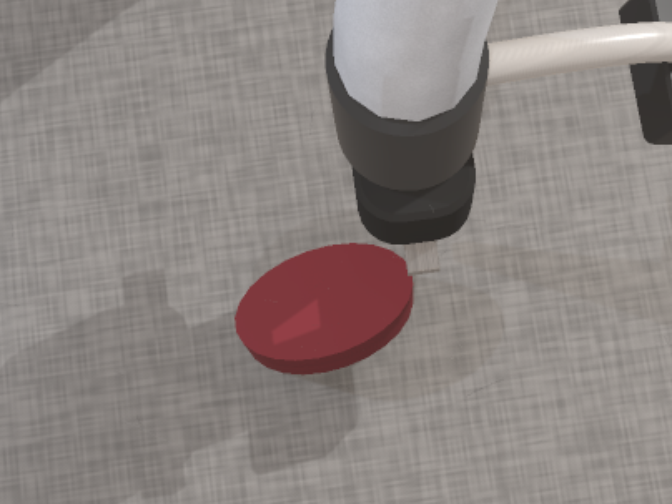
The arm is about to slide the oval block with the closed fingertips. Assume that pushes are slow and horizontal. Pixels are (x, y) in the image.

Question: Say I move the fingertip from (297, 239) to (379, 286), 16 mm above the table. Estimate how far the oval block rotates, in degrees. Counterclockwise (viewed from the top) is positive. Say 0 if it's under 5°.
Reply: -33
